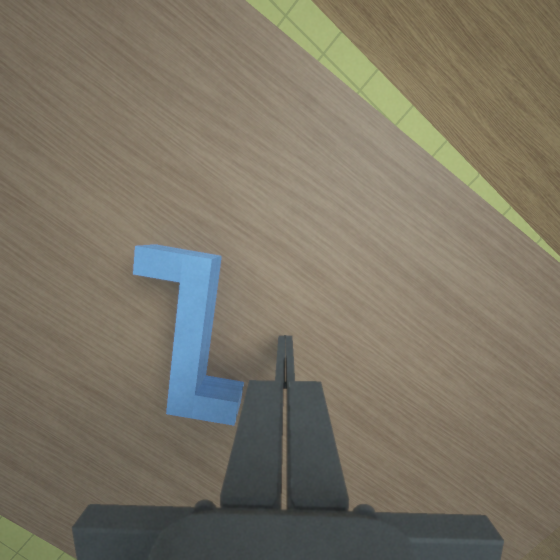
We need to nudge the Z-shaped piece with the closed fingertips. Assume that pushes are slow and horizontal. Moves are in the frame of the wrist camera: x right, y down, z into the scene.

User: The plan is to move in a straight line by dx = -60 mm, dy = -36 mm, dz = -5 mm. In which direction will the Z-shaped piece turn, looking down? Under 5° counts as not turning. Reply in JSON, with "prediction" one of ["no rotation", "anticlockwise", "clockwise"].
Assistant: {"prediction": "anticlockwise"}
